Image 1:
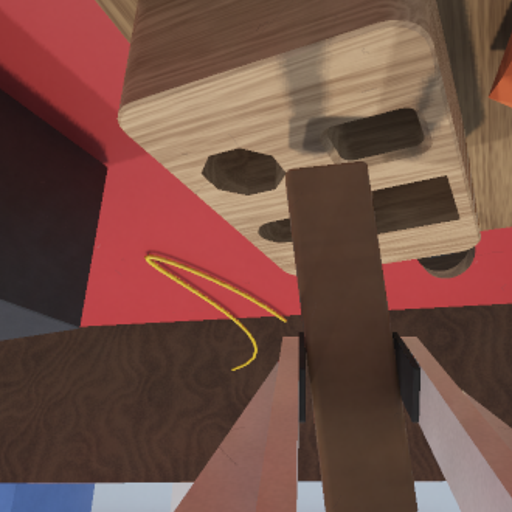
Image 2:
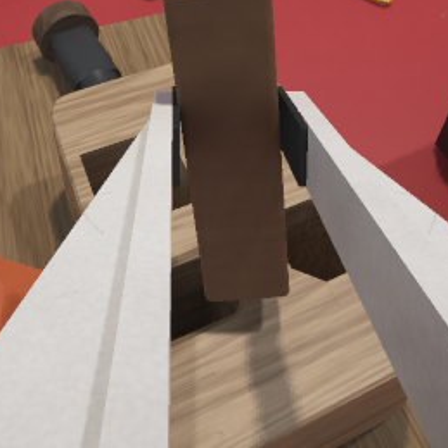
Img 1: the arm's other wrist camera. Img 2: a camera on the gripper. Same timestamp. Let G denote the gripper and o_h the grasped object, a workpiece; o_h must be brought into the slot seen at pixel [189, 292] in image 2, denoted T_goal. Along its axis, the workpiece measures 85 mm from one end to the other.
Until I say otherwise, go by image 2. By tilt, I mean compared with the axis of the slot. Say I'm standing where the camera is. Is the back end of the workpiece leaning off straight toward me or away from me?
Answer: Away
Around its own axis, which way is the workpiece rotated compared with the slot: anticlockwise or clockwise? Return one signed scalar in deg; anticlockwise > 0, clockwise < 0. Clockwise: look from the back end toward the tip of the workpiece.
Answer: -22.7
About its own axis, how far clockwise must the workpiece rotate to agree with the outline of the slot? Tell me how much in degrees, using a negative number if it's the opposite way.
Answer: -22.7
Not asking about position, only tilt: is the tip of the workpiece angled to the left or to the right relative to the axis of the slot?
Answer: right
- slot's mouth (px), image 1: (376, 141)
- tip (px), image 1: (324, 172)
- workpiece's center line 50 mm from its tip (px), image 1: (350, 364)
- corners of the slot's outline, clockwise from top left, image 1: (322, 133), (414, 110), (427, 149), (344, 168)
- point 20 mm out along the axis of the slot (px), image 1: (380, 205)
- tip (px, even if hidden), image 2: (245, 277)
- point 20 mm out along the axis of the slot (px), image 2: (190, 256)
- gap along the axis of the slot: 10.8 mm
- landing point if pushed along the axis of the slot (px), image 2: (242, 296)
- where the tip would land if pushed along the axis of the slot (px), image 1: (324, 139)
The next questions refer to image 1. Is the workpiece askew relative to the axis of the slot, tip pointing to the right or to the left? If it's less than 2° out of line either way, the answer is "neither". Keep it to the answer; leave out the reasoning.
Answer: left
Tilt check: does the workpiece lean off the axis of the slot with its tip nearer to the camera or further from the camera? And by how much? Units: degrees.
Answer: nearer, 16.0°
